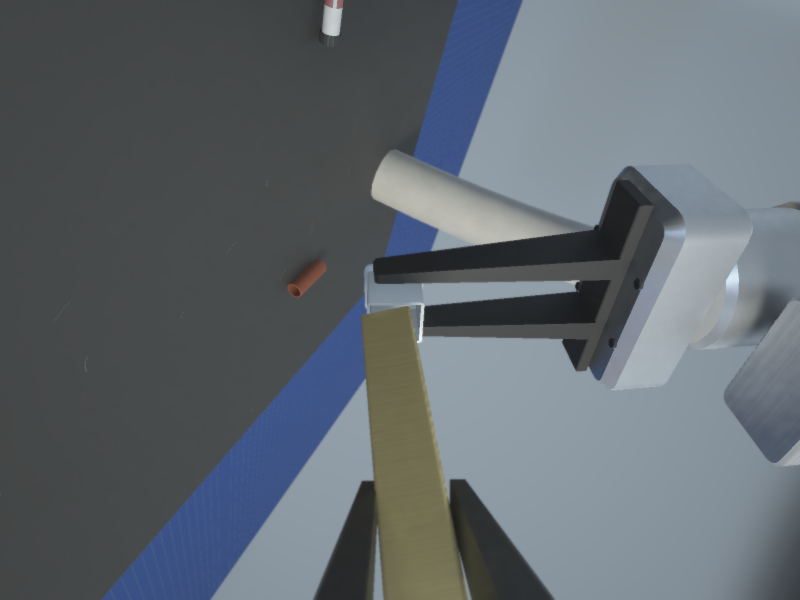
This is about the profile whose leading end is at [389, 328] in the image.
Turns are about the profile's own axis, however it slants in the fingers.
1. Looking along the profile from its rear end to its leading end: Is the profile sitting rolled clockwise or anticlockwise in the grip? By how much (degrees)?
anticlockwise, 10 degrees
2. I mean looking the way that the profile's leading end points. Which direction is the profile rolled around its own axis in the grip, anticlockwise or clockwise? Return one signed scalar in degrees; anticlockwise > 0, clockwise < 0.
10
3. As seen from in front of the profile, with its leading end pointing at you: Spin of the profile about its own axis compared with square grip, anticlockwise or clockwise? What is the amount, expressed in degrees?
clockwise, 10 degrees
